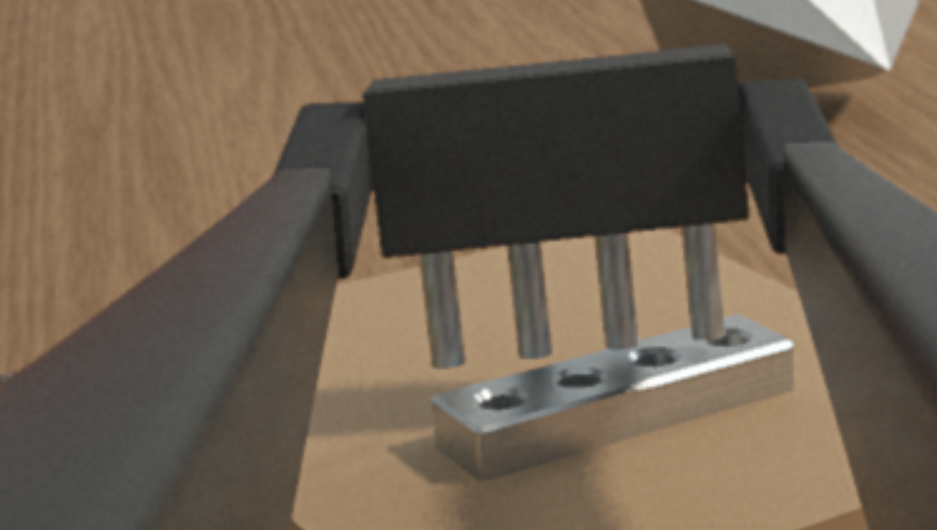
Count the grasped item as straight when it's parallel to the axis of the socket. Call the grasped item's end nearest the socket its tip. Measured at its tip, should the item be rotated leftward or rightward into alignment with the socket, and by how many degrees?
Leftward, 3°

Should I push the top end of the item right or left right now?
Right

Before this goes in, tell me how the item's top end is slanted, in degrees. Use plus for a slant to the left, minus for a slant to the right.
+3°

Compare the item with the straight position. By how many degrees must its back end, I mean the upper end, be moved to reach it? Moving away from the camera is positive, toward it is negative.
-8°

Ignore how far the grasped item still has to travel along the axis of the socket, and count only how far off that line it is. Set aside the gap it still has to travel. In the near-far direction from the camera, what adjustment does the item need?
Move it nearer the camera.

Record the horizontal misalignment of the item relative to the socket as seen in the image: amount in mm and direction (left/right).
3.4 mm left

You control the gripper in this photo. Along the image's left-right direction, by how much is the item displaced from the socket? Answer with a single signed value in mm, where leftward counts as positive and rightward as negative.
+3.4 mm
